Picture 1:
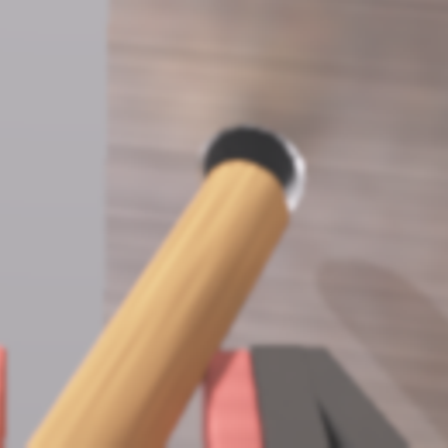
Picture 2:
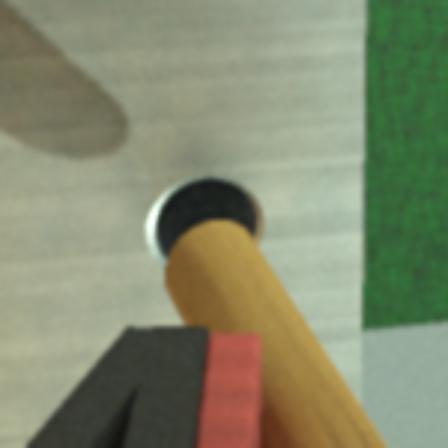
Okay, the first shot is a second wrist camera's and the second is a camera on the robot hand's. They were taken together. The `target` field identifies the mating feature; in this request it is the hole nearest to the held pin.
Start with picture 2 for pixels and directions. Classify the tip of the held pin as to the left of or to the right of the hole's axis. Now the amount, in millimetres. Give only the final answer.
0 mm
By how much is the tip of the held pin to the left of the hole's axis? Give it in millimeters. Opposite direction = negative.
0
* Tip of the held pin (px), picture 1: [246, 204]
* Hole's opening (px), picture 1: [249, 174]
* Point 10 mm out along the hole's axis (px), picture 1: [234, 272]
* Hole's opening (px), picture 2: [206, 229]
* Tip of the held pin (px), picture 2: [210, 266]
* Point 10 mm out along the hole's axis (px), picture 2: [225, 345]
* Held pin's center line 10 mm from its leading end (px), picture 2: [278, 381]
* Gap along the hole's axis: 3 mm
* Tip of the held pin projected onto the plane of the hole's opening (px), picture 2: [204, 230]
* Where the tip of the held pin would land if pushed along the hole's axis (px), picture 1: [251, 173]
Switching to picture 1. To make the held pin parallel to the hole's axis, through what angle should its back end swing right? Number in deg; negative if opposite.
13
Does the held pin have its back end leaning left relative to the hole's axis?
Yes
